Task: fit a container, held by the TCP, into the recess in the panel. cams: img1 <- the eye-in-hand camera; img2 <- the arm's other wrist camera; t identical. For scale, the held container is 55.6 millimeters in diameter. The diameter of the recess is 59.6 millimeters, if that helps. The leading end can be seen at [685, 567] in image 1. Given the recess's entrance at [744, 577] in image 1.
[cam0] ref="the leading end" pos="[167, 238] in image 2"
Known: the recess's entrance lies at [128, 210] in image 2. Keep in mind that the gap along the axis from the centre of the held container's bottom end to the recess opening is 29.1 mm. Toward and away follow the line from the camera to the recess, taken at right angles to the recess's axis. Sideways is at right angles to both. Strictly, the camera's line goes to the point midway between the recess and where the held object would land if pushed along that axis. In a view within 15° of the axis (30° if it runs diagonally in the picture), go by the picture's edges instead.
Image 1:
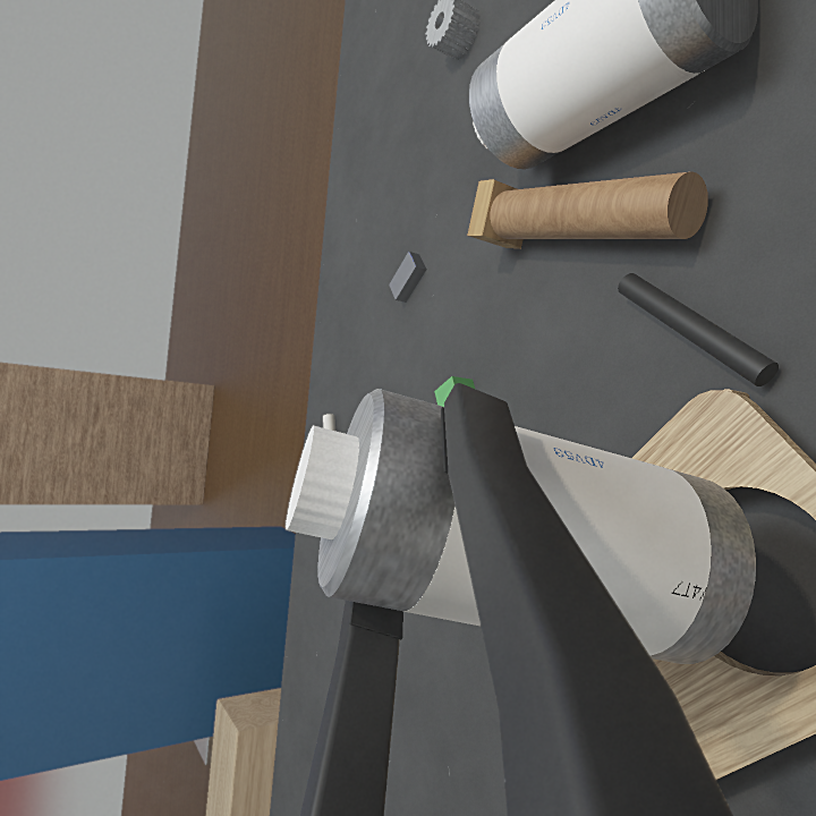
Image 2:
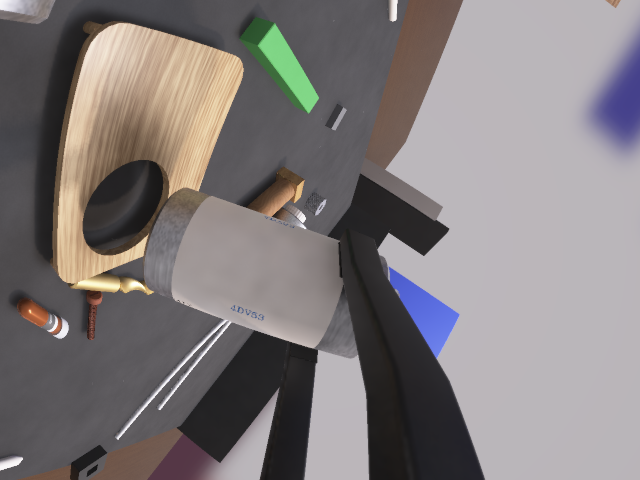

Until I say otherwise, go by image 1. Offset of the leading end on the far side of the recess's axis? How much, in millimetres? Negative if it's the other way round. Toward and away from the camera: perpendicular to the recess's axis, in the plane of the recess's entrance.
+1.4
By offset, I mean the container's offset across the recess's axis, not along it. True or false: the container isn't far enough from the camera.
False
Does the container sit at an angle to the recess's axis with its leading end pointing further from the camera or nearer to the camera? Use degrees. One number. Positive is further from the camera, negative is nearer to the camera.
-15.3
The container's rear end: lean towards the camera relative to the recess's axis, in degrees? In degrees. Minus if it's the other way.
-15.3
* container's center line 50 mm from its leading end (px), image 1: [540, 533]
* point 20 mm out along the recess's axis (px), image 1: [710, 581]
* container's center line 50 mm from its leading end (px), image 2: [257, 271]
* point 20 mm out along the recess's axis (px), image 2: [149, 229]
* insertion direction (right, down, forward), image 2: [-0.82, -0.55, 0.17]
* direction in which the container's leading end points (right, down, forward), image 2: [-0.94, -0.33, -0.11]
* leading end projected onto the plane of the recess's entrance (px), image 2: [135, 209]
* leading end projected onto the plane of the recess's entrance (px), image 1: [736, 562]
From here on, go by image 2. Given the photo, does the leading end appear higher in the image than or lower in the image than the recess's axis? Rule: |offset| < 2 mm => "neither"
higher
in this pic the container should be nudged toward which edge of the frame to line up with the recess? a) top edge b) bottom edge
b
